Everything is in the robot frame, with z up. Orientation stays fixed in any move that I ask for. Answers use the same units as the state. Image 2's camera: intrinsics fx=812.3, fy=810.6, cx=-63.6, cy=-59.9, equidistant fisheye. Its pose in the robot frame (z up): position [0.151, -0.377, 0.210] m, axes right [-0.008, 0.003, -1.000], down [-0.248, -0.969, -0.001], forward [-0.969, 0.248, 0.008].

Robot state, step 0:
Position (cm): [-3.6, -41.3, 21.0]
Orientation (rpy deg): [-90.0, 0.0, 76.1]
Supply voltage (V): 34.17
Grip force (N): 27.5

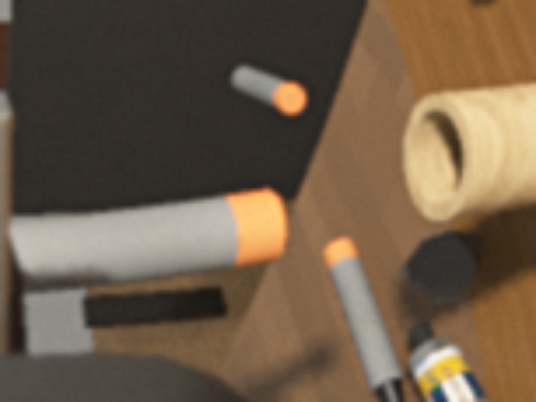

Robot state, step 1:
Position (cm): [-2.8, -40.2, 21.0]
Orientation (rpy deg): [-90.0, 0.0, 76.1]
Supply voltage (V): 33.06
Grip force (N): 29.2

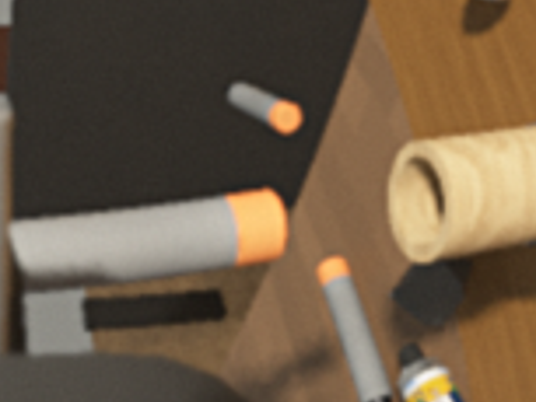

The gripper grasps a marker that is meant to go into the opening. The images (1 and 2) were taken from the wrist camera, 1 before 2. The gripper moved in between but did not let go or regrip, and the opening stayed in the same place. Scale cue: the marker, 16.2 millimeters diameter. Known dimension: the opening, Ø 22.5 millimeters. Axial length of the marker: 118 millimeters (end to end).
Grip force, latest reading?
29.2 N
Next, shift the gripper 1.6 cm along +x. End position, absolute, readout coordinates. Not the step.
[-1.2, -40.2, 21.0]
